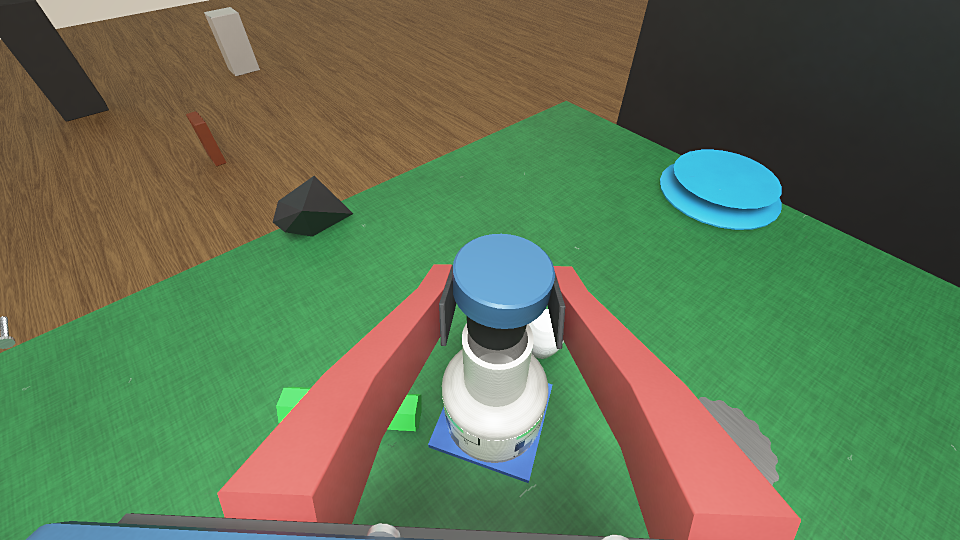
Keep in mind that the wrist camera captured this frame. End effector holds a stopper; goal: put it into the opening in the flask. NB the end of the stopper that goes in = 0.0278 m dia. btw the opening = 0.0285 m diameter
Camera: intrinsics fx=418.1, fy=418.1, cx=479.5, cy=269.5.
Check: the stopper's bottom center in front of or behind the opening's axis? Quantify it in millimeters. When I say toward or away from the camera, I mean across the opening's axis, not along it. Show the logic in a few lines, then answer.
Bottom at (496, 325), opening at (497, 337)
Gap along the axis ≈ 12.1 mm
Pushed straight in, it lands at (495, 340)
Its miss has a component of 2.8 px toward the viewer
Scale that way ≈ 1.82 px/mm
Offset = 2.8 / 1.82 = 1.5 mm
So: In front, 1.5 mm

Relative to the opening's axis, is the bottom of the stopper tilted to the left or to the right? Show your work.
Bottom at (496, 325)
30 mm back along its center line: (502, 280)
If it were straight, that would be at (498, 281)
The difference has a component of 4.0 px to the right
At about 2.55 px/mm, that's 4.0 / 2.55 = 1.6 mm
Its top leans asin(1.6 / 30) = 3° that way, so its bottom points to the left
So: Left

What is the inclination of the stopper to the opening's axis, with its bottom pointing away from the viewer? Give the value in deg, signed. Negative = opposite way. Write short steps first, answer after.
Bottom at (496, 325)
30 mm back along its center line: (502, 280)
If it were straight, that would be at (498, 281)
The difference has a component of 0.7 px away from the viewer
At about 1.93 px/mm, that's 0.7 / 1.93 = 0.4 mm
Its top leans asin(0.4 / 30) = 1° that way, so its bottom points toward the viewer
So: -1
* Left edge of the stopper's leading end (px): (467, 322)
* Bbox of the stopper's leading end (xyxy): [467, 302, 524, 350]
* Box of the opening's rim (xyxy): [467, 313, 527, 364]
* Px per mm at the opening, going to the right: 2.1
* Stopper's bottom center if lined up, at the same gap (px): (498, 322)
